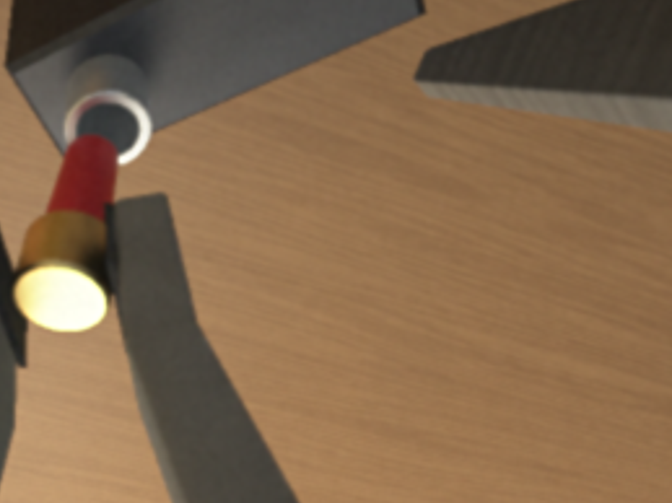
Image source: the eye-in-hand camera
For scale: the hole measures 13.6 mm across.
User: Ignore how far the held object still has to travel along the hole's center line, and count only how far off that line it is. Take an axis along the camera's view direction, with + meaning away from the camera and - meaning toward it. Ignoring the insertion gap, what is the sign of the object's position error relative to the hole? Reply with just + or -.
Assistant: +

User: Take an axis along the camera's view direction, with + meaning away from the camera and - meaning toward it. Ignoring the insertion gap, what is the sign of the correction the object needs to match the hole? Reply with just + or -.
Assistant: -

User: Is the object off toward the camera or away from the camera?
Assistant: away from the camera

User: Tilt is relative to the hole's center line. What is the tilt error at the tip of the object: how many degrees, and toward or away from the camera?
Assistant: 2° toward the camera

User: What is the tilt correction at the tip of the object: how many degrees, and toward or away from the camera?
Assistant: 2° away from the camera

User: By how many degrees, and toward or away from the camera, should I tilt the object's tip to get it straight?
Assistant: 2 degrees, away from the camera.

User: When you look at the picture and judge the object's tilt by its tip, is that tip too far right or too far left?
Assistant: The tip is too far right.

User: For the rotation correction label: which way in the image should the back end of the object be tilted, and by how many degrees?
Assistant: Right, 8°

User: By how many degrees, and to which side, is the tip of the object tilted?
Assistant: 8° to the right

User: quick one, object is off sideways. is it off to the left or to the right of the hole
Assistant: to the left
